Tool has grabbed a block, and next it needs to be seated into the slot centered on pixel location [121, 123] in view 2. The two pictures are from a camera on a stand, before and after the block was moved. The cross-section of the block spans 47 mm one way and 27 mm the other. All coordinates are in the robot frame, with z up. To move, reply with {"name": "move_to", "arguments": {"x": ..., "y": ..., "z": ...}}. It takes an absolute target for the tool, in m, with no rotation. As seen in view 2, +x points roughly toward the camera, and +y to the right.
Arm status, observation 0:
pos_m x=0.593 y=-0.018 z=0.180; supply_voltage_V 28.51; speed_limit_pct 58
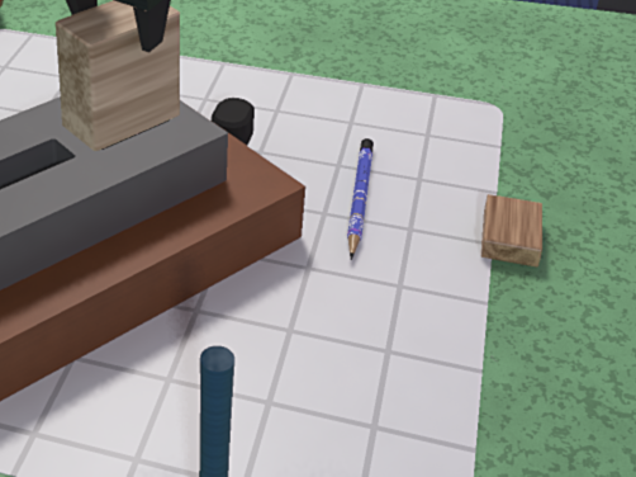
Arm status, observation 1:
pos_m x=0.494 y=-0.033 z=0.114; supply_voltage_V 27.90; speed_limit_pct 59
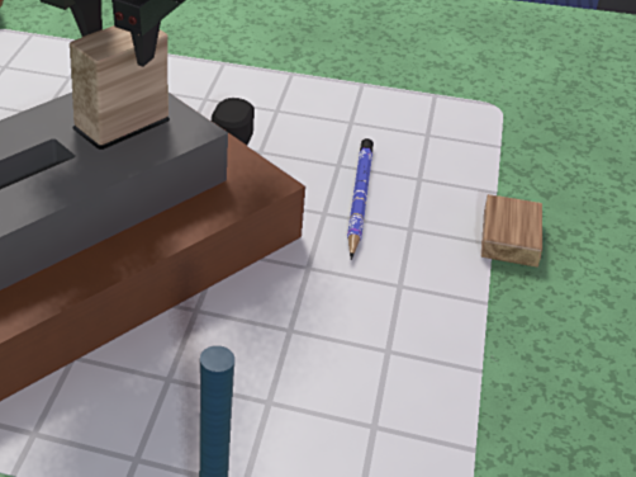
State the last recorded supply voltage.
27.90 V
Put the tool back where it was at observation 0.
{"name": "move_to", "arguments": {"x": 0.593, "y": -0.018, "z": 0.180}}
